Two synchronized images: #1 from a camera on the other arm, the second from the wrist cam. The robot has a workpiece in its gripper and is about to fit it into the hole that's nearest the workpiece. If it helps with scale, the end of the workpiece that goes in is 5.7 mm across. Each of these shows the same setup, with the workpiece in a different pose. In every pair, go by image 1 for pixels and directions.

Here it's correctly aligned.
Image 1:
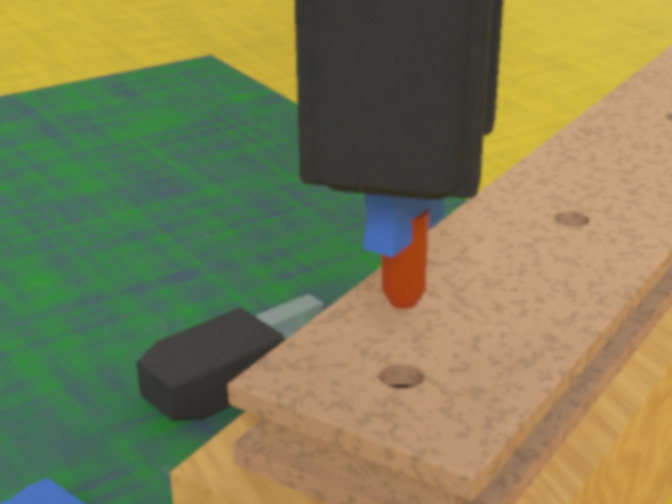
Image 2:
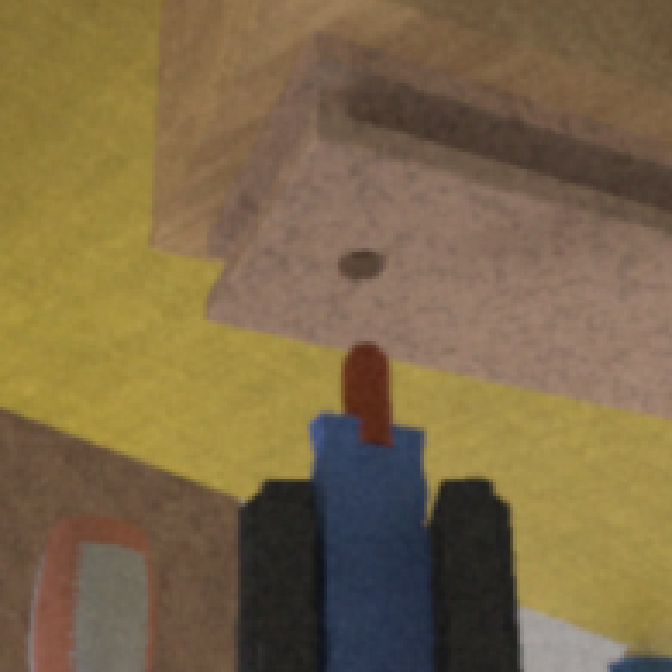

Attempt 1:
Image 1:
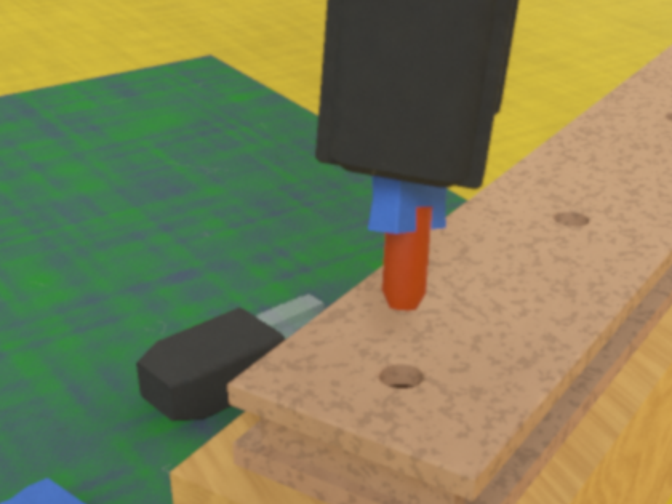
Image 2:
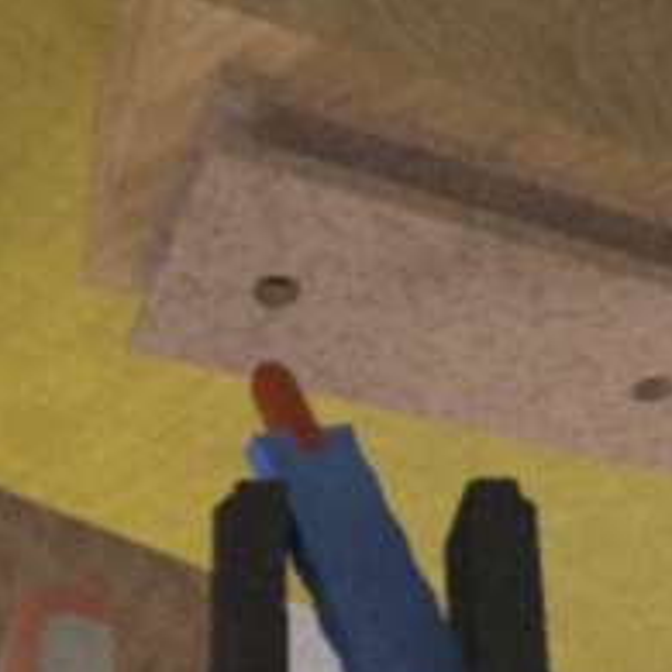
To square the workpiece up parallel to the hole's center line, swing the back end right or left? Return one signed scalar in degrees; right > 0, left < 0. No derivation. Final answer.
-2.4
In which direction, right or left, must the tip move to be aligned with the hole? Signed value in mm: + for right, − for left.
+0.1
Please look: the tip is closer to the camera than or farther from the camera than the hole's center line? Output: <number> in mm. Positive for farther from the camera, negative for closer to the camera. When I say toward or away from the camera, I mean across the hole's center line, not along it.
-1.4
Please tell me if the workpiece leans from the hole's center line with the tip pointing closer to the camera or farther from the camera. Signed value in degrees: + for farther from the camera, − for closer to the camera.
-21.3
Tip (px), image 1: (402, 308)

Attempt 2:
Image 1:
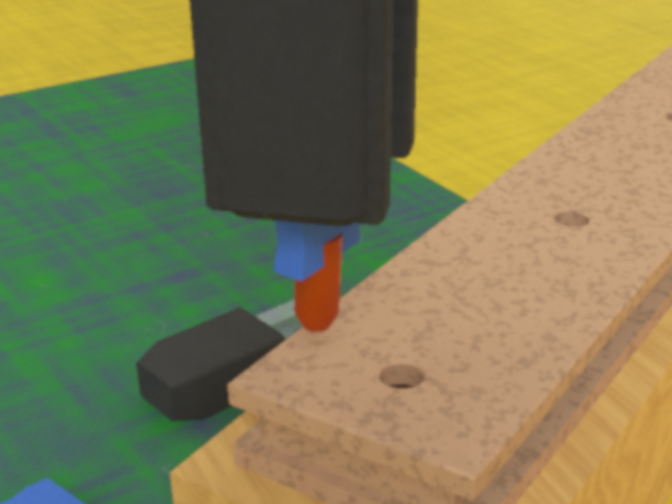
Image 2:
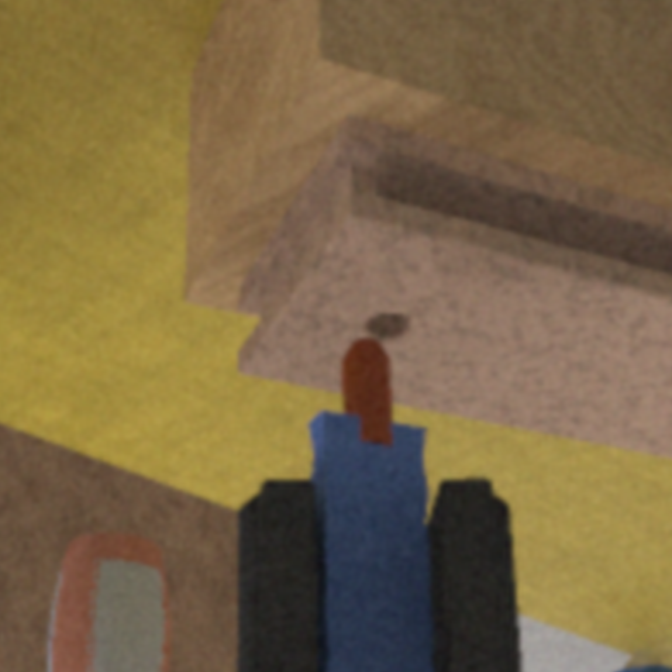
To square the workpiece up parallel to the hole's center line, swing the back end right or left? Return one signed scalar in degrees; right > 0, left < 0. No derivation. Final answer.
-2.6
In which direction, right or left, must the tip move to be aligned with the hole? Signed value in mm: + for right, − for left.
+11.2
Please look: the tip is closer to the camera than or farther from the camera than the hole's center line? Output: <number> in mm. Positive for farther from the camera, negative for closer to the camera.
-1.8
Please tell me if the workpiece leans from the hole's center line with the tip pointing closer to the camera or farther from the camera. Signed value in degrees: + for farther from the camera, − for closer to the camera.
+0.5
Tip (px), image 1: (316, 324)

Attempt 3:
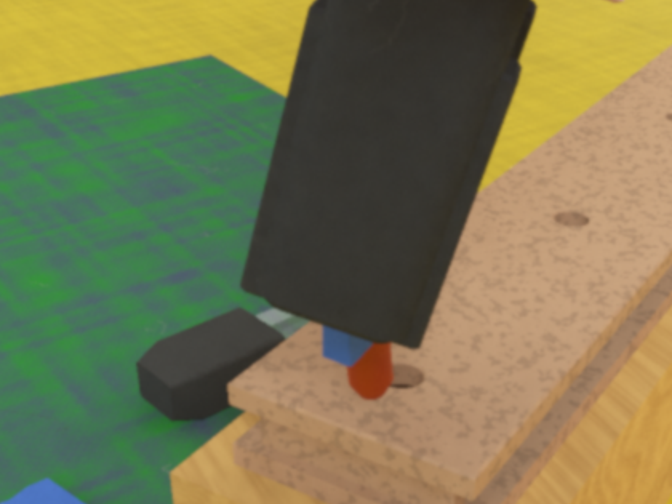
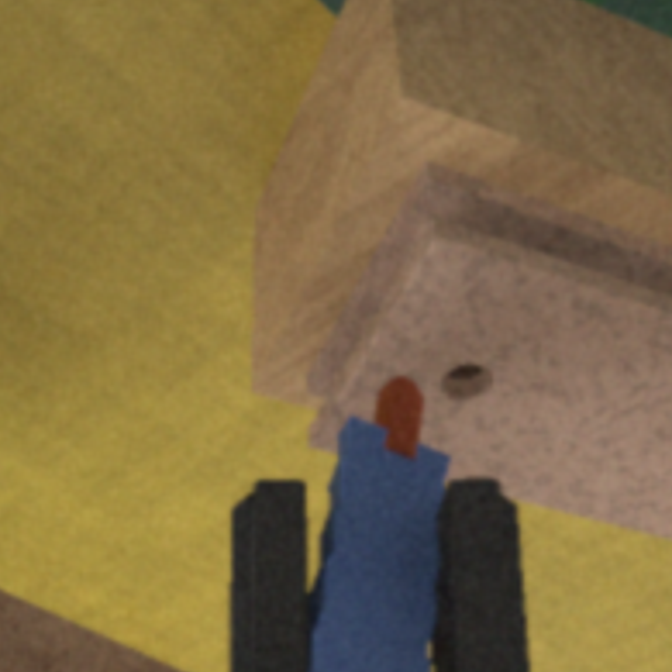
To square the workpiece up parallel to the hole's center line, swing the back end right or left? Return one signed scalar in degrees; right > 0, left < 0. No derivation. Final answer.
+4.0
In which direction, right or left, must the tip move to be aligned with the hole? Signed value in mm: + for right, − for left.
+3.9
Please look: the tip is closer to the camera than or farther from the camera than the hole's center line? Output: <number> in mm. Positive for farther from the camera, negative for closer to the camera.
-7.9
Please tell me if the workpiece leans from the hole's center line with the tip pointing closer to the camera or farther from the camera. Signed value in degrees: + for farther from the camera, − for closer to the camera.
+8.5
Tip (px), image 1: (371, 390)

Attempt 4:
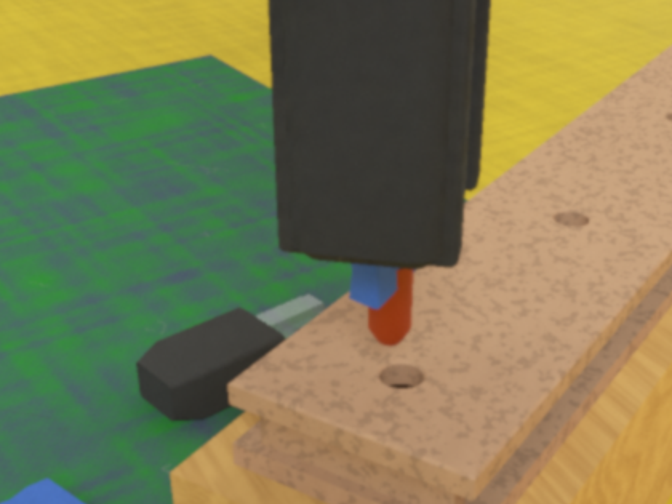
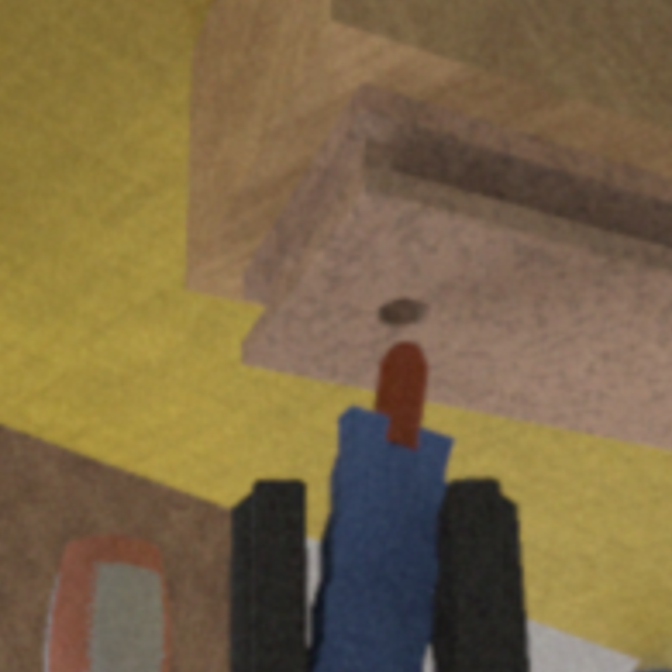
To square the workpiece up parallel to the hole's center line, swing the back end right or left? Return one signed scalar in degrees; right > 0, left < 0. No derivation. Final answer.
-0.1
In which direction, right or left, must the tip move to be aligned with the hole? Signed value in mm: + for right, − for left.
+1.7
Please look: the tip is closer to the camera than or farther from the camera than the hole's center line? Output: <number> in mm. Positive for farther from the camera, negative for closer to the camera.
+0.3
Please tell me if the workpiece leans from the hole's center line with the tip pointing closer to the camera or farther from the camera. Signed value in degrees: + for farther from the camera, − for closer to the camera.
+8.7
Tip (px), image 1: (389, 337)
